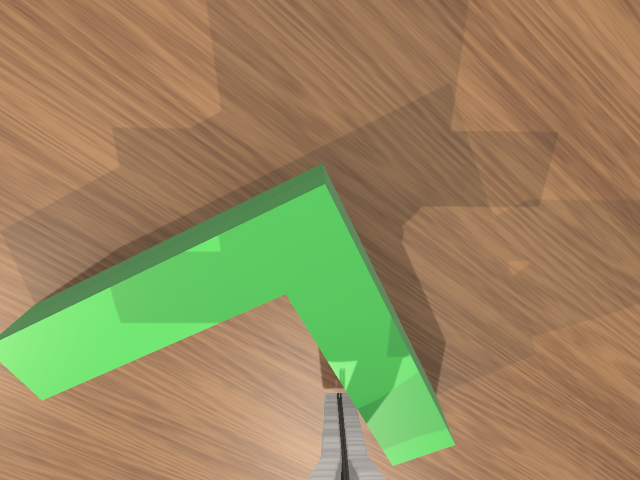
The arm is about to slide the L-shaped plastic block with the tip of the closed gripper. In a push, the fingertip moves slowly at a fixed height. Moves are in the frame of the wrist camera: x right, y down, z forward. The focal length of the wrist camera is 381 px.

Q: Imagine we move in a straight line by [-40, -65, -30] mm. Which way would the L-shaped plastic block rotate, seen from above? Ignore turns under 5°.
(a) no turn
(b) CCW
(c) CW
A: a

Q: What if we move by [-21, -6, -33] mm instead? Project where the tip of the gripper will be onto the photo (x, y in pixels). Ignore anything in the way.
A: [262, 445]
